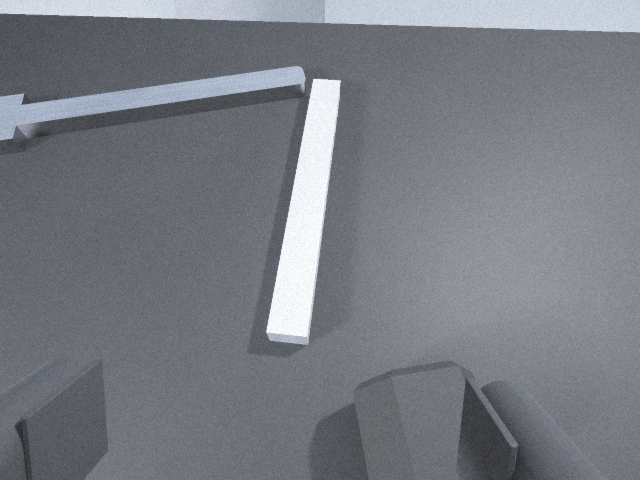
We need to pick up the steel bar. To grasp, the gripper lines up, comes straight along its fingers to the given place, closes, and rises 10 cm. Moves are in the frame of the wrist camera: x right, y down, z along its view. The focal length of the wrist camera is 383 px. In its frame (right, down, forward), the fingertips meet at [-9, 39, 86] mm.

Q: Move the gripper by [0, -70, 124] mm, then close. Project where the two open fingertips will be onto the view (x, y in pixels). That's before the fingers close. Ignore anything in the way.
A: [231, 182] and [377, 187]

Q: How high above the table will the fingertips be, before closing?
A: 30 mm

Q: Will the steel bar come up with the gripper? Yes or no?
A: No

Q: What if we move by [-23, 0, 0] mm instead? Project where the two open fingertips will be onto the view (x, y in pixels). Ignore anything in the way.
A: [6, 405] and [357, 424]

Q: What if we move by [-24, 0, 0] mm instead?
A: [2, 405] and [353, 424]

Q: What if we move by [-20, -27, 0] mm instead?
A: [20, 288] and [372, 304]

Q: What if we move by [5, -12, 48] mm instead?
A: [196, 311] and [424, 322]

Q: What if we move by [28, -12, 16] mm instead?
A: [244, 333] and [545, 348]

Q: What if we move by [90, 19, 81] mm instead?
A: [413, 368] and [600, 377]
